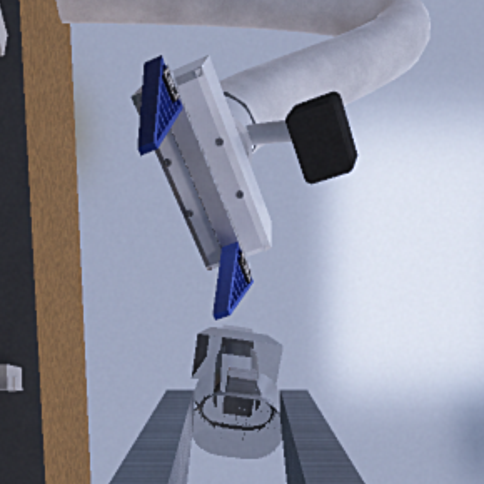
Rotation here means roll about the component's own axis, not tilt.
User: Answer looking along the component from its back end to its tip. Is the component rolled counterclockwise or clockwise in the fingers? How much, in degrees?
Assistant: clockwise, 8.6°
